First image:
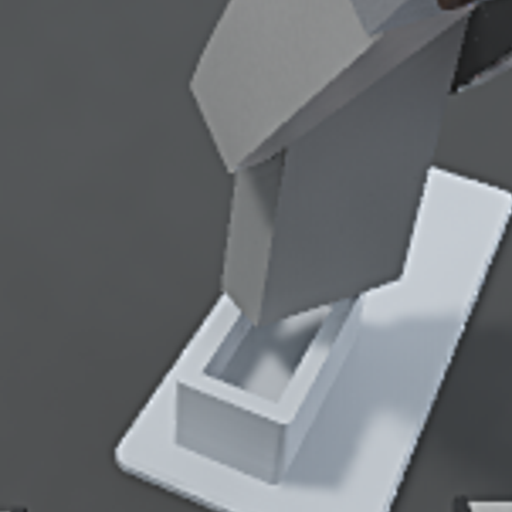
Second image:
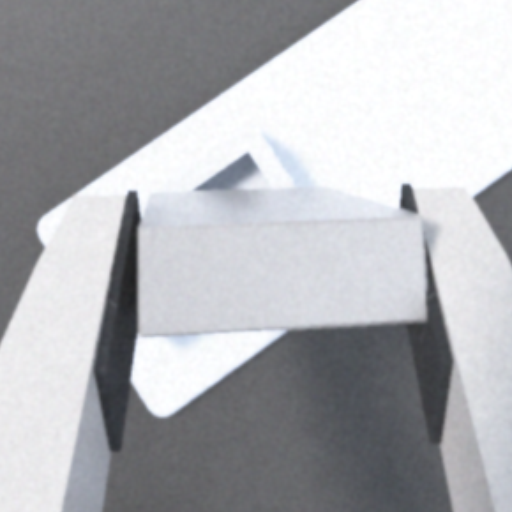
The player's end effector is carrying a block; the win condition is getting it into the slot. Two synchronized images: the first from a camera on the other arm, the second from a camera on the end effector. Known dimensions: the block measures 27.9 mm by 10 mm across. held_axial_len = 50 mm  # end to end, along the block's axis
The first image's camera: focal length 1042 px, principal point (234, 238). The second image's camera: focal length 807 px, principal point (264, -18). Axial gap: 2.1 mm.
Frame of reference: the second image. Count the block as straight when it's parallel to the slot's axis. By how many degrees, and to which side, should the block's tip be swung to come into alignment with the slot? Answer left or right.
5 degrees, right

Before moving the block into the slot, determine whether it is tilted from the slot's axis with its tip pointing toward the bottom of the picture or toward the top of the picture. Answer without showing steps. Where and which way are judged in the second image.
Down

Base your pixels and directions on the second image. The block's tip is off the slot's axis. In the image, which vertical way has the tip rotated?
Down

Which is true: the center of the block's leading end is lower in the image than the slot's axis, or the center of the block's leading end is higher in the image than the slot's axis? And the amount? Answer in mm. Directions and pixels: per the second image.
Higher, 2.6 mm

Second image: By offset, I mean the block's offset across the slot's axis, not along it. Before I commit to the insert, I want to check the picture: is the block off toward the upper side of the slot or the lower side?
It's off toward the upper side in the picture.

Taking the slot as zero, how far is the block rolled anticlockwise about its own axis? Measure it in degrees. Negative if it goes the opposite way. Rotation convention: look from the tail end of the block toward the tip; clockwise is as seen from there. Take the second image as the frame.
-33

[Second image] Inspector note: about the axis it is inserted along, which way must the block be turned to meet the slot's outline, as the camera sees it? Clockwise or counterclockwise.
counterclockwise

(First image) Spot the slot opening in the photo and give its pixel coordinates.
(279, 322)

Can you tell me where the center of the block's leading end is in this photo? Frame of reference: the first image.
(312, 286)

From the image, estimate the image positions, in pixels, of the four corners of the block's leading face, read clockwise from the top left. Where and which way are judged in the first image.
(220, 291), (362, 248), (401, 281), (257, 330)

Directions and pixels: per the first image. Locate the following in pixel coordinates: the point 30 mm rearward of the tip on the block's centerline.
(346, 116)

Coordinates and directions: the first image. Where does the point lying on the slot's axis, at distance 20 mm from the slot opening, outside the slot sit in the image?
(294, 222)

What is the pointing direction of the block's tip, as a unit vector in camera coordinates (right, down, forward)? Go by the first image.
[-0.11, 0.82, 0.57]

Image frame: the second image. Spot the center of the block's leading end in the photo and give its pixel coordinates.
(240, 221)

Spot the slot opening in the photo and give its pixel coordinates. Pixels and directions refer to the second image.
(191, 236)

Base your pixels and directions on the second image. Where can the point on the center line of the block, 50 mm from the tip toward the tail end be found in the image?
(285, 274)

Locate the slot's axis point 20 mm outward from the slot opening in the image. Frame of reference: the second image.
(182, 265)

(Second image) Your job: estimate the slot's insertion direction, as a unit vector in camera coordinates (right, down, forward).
[-0.03, 0.12, 0.99]

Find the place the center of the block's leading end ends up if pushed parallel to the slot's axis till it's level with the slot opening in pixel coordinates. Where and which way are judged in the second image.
(240, 219)

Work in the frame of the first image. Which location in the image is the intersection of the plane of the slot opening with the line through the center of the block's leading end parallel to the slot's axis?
(311, 296)

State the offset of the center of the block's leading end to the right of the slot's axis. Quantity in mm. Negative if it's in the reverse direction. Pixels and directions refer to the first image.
4.2
